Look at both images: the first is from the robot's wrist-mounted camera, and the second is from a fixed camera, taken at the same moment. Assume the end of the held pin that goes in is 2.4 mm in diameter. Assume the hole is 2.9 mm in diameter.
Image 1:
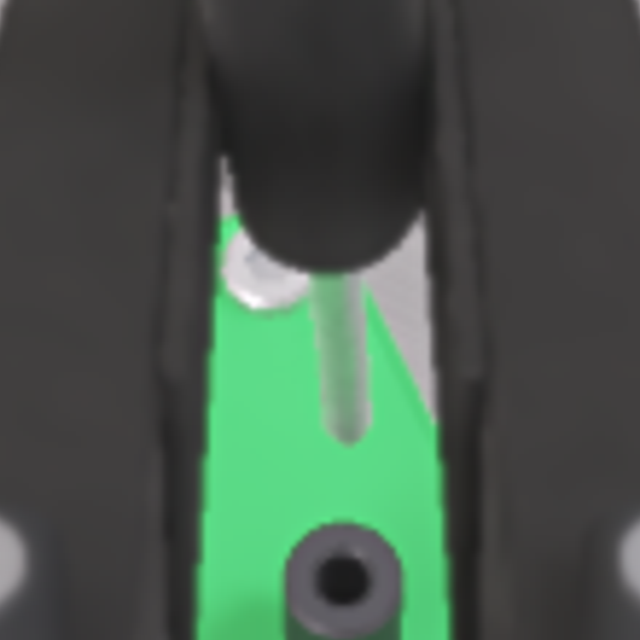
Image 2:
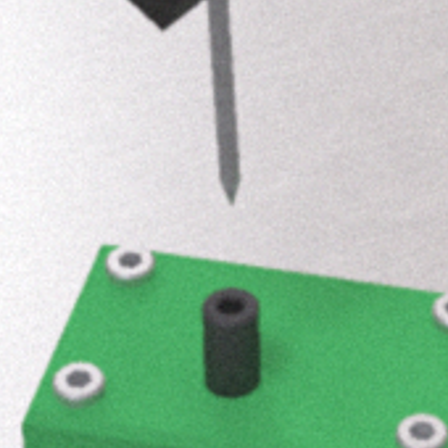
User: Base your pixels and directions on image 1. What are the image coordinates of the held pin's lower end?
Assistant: (349, 444)

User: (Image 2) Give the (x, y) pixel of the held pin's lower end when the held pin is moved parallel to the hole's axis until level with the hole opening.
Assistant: (234, 308)

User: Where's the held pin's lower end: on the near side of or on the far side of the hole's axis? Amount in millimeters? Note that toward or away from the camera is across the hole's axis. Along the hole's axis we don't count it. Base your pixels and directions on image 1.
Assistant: far side, 1 mm

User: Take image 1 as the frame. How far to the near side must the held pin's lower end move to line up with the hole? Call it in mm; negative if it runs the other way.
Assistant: 1

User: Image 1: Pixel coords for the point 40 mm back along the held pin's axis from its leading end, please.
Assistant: (320, 92)

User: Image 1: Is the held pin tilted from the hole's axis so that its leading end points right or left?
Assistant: right

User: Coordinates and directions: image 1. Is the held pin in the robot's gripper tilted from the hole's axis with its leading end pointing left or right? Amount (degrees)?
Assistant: right, 2°

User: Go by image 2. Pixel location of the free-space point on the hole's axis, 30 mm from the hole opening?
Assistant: (225, 102)

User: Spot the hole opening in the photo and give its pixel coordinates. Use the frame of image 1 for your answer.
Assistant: (343, 576)

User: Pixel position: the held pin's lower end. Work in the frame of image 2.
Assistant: (231, 205)

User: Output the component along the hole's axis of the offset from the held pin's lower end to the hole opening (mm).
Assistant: 16 mm

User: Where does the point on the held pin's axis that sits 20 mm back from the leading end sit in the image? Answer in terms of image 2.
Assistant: (221, 57)

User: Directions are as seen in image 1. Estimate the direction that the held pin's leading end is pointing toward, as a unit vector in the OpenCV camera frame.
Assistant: [0.04, 0.55, 0.84]

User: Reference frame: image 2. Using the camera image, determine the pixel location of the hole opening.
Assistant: (230, 304)

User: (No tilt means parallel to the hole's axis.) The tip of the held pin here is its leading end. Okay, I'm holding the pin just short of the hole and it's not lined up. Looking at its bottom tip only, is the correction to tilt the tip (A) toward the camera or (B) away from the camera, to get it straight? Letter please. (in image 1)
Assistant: A

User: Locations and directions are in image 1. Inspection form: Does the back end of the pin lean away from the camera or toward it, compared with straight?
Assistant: The back end leans 4° toward the camera.

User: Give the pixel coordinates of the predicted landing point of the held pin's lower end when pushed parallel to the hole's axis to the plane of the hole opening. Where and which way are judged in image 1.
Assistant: (348, 563)
